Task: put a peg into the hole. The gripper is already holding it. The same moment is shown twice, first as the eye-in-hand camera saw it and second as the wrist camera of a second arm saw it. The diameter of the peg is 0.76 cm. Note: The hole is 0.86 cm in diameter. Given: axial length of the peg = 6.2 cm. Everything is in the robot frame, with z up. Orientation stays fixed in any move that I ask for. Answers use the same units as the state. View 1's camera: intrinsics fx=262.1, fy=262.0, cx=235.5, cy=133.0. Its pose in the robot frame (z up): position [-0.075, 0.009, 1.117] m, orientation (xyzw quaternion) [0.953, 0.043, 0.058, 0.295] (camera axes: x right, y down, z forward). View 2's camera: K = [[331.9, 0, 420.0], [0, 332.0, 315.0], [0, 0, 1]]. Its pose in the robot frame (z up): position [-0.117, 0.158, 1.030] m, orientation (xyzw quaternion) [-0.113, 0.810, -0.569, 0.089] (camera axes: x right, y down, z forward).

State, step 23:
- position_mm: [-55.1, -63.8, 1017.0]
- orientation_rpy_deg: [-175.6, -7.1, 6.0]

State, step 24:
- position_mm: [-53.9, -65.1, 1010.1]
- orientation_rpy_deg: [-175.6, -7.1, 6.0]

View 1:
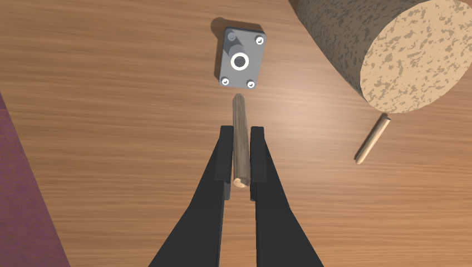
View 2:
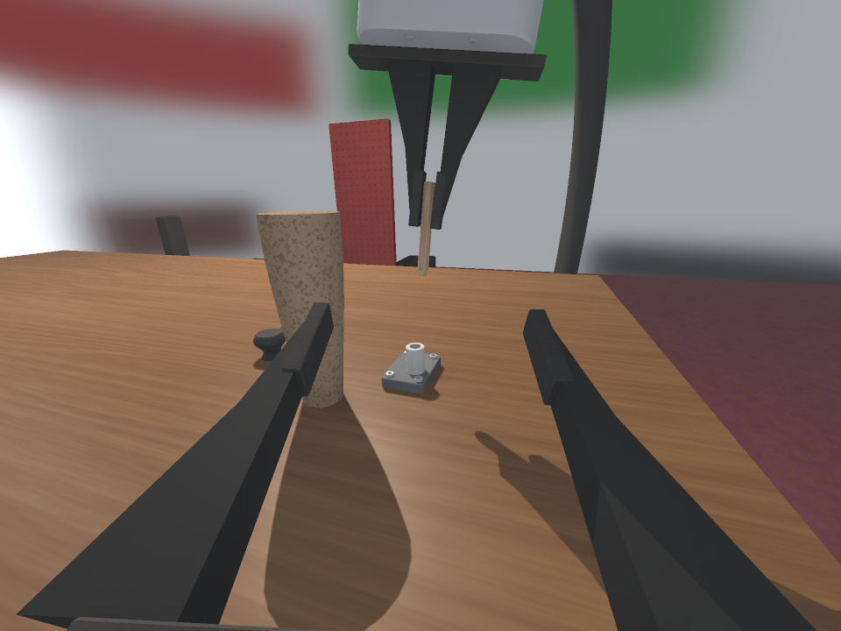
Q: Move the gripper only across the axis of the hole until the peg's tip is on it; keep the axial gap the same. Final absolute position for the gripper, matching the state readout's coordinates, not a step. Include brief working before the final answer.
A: Now at [-53.9, -65.1, 1010.1]
Move by [5.4, 3.3, 0.0]
x: -53.9 + 5.4 = -48.5
y: -65.1 + 3.3 = -61.8
z: 1010.1 + 0.0 = 1010.1
Answer: [-48.5, -61.8, 1010.1]
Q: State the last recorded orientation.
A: [-175.6, -7.1, 6.0]
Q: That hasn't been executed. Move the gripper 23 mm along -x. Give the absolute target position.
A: [-76.9, -65.1, 1010.1]
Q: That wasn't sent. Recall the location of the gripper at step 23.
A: [-55.1, -63.8, 1017.0]
